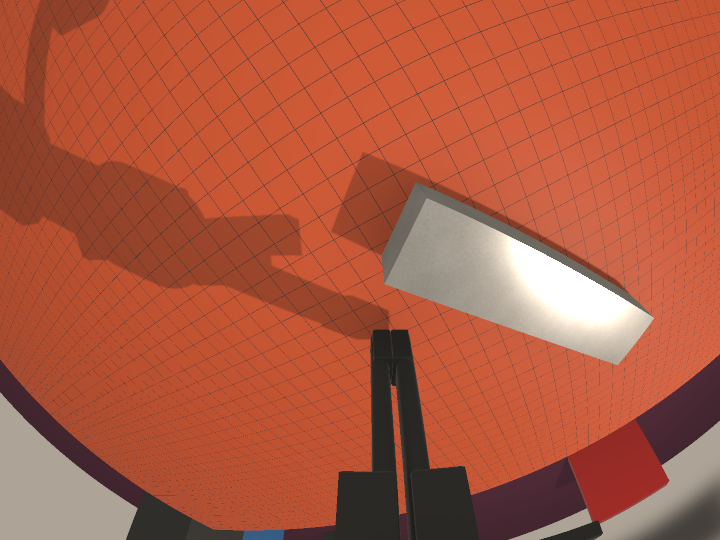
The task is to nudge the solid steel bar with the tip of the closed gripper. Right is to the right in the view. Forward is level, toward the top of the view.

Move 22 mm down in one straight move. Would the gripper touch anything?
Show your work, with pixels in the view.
Path of the gripper's tip: (389, 344) to (387, 319)
Height above the table: 10 mm to -11 mm
After 12 mm, a finger hits the table at (404, 317).
Answer: Yes

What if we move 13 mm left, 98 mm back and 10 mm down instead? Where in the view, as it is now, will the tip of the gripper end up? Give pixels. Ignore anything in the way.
(363, 433)

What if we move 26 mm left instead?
(338, 343)

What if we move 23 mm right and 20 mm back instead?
(427, 370)

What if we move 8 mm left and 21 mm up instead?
(374, 373)
